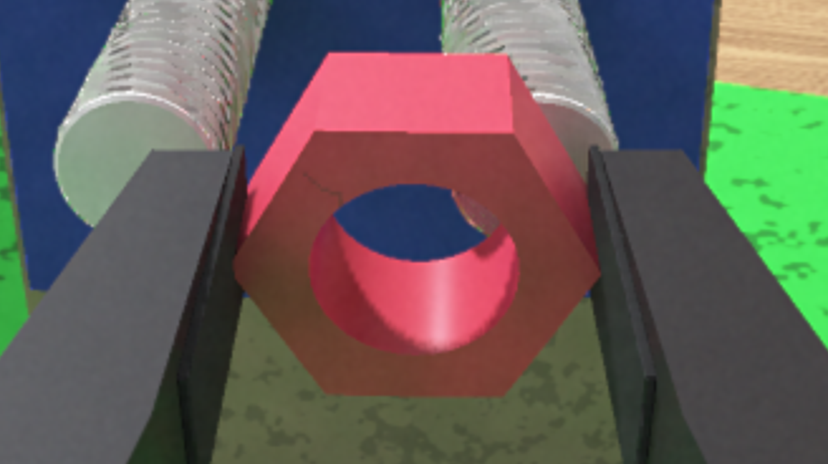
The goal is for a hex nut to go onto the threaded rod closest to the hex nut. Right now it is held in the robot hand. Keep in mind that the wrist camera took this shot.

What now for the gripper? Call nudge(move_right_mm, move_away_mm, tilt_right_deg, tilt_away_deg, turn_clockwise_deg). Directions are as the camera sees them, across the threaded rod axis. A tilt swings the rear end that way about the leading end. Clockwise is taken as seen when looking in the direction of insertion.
nudge(10.4, 1.2, 2, -2, 0)
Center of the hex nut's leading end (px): (418,184)
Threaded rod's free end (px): (536,176)
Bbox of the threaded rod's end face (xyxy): [455, 103, 616, 244]
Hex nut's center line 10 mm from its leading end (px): (415,247)
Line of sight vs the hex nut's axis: 31°
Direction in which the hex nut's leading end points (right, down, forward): [0.03, -0.38, 0.93]
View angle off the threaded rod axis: 29°
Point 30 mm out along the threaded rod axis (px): (568,378)
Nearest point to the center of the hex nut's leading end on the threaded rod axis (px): (537,186)
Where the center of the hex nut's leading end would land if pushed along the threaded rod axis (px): (418,173)
